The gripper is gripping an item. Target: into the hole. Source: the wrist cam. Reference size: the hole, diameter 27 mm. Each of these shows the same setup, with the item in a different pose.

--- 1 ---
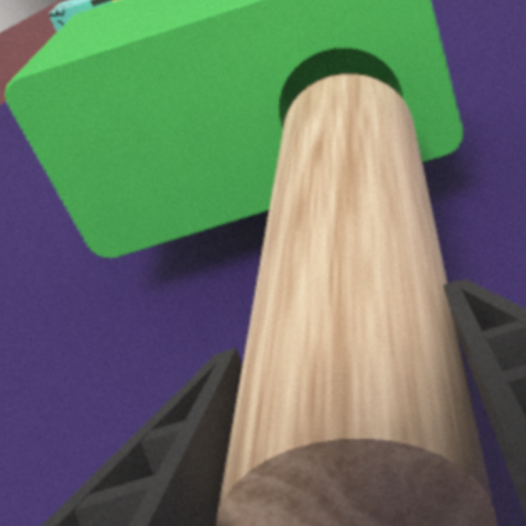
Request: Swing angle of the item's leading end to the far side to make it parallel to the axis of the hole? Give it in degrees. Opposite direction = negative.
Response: 0

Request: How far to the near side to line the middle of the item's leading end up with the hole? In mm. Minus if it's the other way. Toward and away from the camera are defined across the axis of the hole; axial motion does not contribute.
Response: 2.2

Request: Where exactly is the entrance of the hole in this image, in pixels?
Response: (341, 107)

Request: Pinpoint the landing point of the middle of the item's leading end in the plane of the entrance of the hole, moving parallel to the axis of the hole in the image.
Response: (344, 116)

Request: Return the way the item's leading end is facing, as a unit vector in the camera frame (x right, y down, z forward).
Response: [-0.01, -0.45, 0.89]

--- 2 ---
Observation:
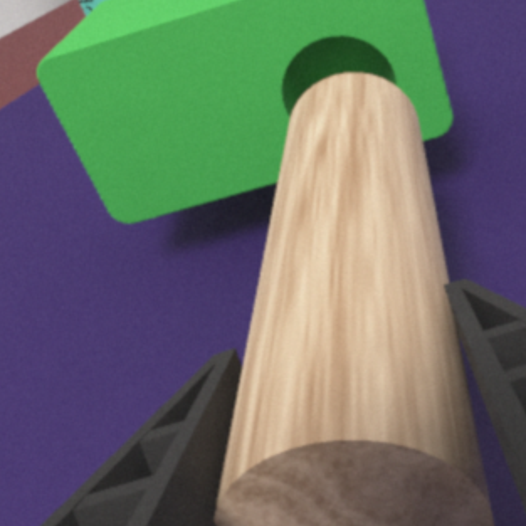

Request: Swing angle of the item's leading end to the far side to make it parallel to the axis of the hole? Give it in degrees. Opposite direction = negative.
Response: 1

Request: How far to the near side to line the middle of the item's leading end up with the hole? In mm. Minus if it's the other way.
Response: -0.1

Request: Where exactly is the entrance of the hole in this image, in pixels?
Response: (339, 91)

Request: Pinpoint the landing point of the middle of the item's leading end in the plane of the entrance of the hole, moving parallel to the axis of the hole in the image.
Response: (348, 89)

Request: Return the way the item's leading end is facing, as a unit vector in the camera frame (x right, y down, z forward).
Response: [0.01, -0.45, 0.89]

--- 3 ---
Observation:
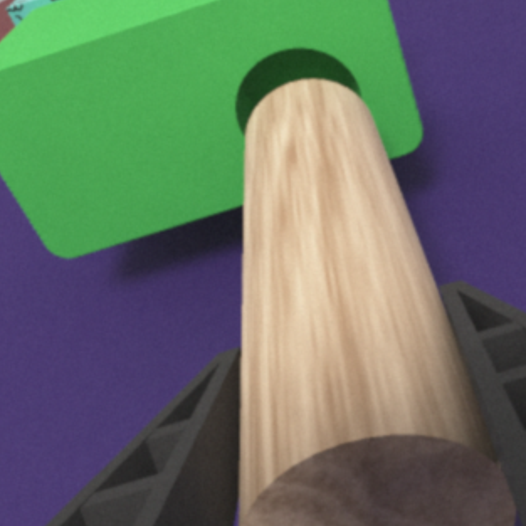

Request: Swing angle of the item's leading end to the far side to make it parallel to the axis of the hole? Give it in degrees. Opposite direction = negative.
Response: -1

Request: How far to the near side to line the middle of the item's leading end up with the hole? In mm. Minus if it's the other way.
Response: 3.3

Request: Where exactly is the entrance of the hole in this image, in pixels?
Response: (299, 108)

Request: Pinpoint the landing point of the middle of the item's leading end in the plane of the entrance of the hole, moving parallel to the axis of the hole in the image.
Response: (308, 121)

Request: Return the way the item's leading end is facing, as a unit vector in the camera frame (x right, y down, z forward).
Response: [-0.12, -0.44, 0.89]

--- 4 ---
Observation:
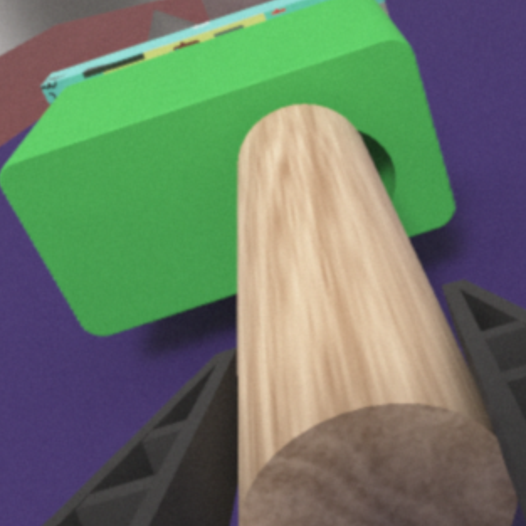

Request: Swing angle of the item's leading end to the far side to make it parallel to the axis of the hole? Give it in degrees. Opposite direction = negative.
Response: -2

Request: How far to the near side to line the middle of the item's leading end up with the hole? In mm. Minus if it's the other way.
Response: -7.9

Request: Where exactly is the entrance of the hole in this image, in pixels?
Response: (334, 184)

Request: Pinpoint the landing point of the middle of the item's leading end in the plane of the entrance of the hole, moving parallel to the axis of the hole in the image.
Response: (301, 157)

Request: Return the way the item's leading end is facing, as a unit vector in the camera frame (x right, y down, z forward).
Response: [-0.15, -0.35, 0.93]
